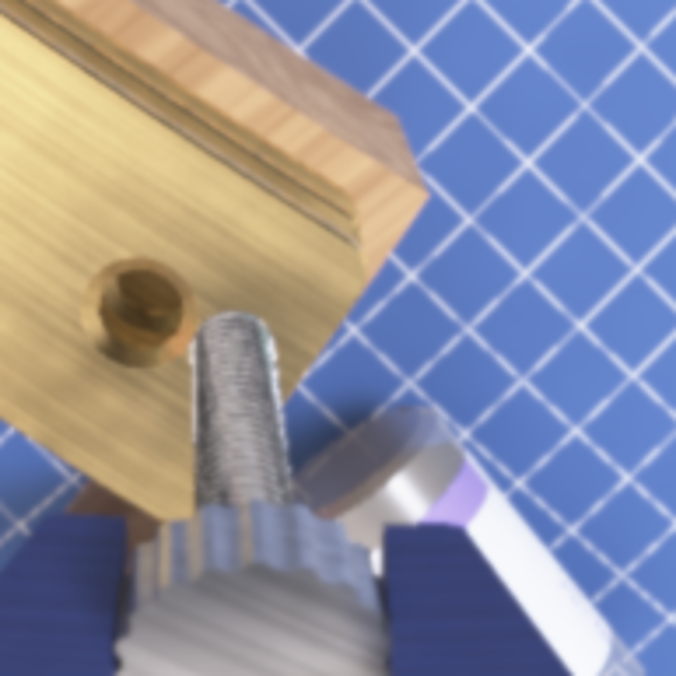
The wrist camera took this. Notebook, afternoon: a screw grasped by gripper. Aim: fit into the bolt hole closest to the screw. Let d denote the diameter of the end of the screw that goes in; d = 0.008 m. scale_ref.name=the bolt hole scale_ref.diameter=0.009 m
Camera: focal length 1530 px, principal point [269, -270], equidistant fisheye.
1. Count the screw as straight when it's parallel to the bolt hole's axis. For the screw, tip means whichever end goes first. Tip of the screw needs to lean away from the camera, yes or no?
Yes

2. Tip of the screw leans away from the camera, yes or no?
No

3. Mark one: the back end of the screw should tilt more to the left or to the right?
left

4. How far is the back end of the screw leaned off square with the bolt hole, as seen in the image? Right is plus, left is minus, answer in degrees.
9°

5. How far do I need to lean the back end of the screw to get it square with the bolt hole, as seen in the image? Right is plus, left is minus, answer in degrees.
-9°

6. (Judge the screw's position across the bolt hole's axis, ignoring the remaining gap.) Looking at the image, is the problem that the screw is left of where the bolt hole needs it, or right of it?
It's right of it.

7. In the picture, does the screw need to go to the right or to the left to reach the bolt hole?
It needs to go to the left.

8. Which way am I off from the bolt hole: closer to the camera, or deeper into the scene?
Closer to the camera.

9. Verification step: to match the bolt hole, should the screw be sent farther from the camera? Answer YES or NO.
YES

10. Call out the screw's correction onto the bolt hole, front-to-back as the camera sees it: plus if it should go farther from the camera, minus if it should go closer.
+3.7 mm
